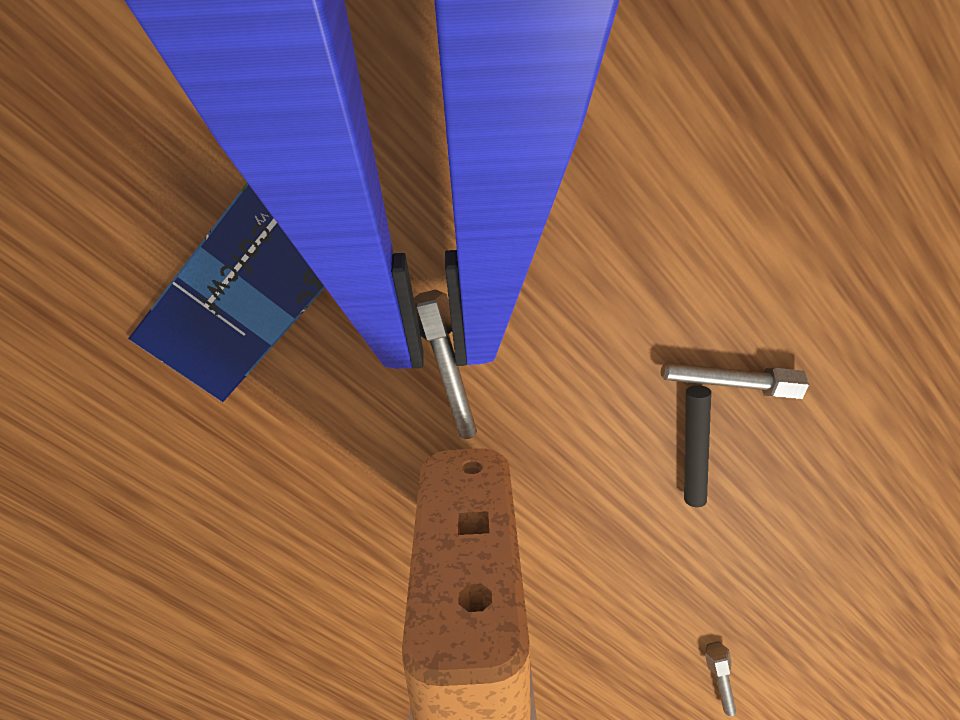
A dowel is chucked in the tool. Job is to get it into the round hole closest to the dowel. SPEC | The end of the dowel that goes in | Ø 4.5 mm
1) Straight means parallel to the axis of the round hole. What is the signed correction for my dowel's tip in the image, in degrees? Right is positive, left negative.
-11°

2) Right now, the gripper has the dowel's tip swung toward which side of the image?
Right

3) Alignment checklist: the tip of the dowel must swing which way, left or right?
left

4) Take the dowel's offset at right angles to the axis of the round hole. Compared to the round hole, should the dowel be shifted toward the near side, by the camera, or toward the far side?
Toward the near side, 6 mm.
